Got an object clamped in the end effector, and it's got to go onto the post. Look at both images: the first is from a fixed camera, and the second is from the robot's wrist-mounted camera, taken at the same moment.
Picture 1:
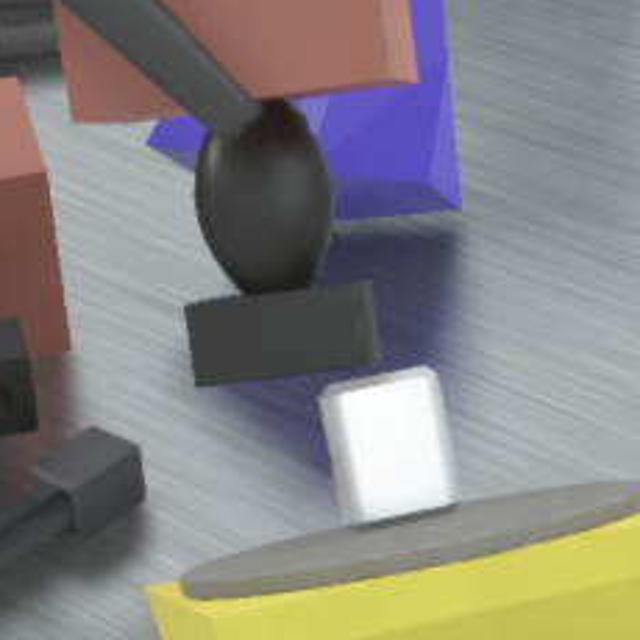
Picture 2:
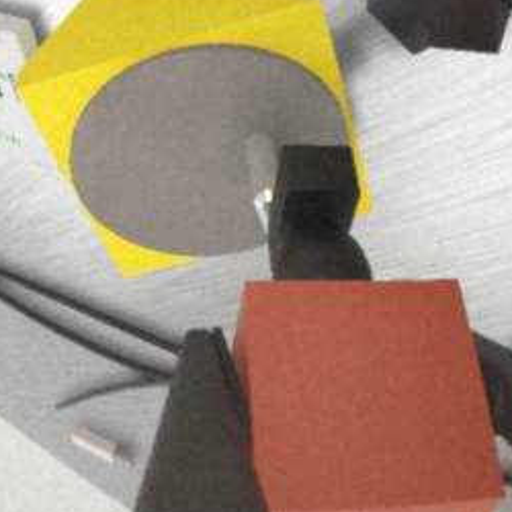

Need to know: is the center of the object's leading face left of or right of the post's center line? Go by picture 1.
Left
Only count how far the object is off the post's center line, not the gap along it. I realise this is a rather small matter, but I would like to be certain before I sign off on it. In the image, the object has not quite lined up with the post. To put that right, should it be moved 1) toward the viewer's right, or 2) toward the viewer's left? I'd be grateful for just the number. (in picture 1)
1
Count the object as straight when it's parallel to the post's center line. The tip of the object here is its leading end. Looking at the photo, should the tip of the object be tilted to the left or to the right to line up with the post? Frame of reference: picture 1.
To the right.
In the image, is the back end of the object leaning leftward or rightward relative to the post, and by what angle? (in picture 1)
Rightward, 3°
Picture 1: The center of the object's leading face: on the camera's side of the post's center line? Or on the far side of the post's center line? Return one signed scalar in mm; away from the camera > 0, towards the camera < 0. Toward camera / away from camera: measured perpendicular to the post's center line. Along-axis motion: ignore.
6.4
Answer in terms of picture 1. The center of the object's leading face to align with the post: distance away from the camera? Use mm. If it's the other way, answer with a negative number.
-6.4
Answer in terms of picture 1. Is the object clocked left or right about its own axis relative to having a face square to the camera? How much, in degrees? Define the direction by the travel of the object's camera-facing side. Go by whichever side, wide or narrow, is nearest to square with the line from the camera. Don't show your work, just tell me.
Left, 10 degrees
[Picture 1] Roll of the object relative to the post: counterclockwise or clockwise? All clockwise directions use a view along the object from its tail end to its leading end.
Clockwise
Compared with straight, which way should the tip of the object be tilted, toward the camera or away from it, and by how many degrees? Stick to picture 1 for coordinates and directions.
Toward the camera, 3°
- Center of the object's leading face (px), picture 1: (289,373)
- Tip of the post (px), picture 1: (376,375)
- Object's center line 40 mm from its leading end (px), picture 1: (249,89)
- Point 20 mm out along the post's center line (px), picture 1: (348,233)
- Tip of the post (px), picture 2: (276,222)
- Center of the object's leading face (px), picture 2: (307,188)
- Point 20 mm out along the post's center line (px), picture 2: (289,298)
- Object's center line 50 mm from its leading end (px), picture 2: (335,417)
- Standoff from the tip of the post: 2.7 mm
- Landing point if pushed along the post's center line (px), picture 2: (305,178)
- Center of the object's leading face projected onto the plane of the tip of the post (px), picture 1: (293,391)
